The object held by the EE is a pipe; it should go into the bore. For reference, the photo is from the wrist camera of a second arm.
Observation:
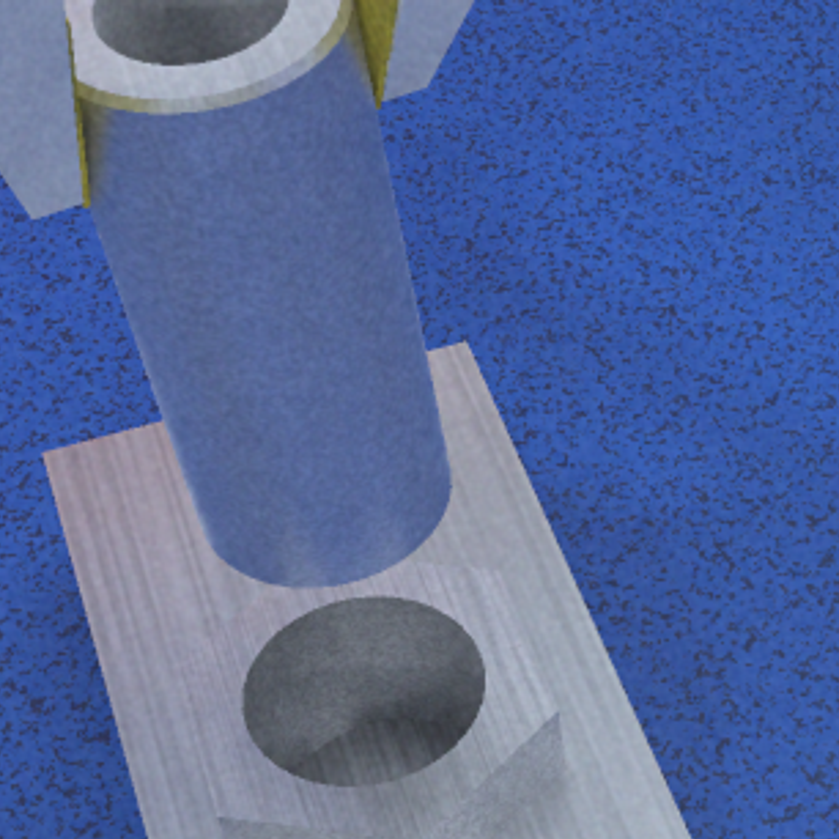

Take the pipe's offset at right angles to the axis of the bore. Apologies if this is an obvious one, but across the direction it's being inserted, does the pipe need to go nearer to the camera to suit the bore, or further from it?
nearer
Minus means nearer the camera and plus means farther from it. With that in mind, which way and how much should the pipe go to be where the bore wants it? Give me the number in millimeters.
-6.3 mm
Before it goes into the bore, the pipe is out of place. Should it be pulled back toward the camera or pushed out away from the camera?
Pulled back
